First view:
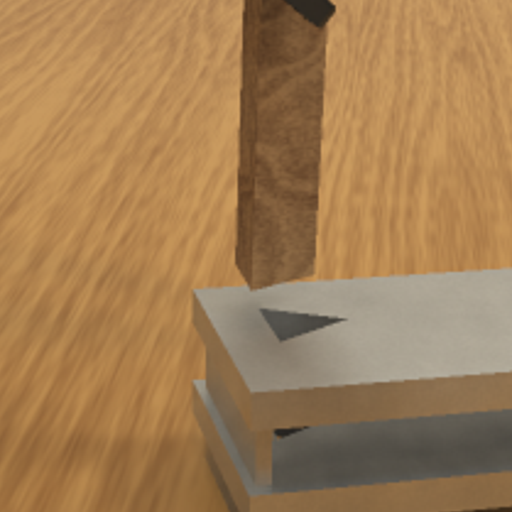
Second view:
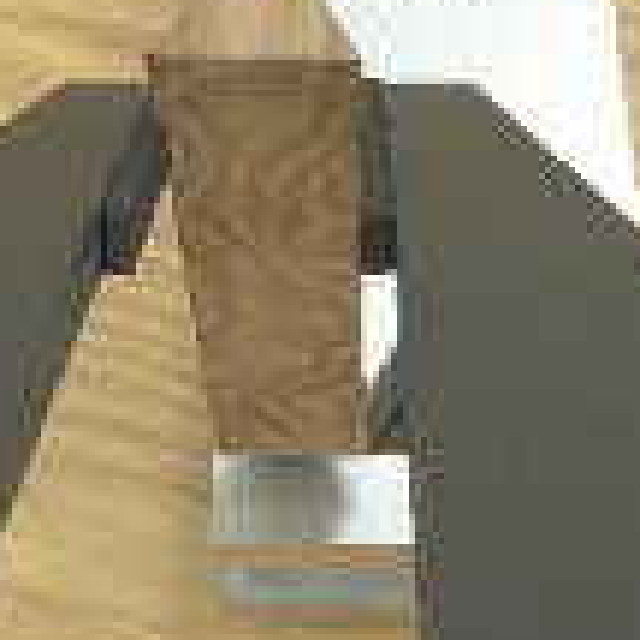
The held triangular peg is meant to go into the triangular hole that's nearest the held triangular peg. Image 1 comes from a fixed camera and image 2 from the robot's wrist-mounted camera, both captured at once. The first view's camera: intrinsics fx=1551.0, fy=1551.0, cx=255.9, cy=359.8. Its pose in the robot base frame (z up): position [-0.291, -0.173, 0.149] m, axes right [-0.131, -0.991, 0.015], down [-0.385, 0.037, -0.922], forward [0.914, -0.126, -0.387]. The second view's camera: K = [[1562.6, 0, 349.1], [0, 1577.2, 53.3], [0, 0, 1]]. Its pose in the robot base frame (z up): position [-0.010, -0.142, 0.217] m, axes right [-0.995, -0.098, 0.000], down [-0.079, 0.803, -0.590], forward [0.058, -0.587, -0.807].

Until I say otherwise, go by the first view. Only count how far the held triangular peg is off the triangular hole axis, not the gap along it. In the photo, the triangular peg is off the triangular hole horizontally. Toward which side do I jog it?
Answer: The right side
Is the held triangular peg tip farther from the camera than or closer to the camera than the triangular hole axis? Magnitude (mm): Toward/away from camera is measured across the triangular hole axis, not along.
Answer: farther, 12.1 mm
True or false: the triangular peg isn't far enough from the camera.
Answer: False
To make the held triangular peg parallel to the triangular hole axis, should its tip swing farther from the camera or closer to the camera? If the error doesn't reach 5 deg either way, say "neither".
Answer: neither
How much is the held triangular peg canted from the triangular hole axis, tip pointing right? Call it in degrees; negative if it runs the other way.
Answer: -1.1
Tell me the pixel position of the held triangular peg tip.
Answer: (267, 276)
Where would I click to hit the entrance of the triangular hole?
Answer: (295, 322)
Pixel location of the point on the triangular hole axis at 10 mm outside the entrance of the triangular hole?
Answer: (296, 275)
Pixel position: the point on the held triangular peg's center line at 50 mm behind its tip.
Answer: (276, 29)
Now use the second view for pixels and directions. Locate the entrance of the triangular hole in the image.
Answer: (404, 412)
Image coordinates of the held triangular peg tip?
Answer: (294, 415)
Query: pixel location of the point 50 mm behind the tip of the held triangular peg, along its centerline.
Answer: (273, 182)
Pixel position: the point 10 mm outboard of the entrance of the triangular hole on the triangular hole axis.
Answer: (406, 376)
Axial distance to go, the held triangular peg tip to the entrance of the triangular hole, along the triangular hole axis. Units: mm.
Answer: 5.3 mm
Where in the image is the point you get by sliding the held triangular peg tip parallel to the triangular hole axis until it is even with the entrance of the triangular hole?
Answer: (295, 433)
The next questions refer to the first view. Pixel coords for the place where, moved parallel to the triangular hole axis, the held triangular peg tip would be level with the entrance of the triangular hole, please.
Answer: (266, 300)
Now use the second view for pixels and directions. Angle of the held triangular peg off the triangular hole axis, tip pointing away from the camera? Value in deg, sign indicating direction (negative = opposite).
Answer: -1.3
